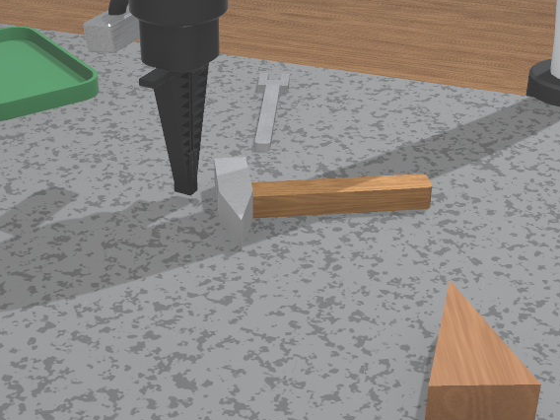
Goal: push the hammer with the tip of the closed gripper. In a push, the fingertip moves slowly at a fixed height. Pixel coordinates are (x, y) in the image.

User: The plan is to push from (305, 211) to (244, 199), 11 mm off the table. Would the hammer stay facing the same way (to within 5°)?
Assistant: No
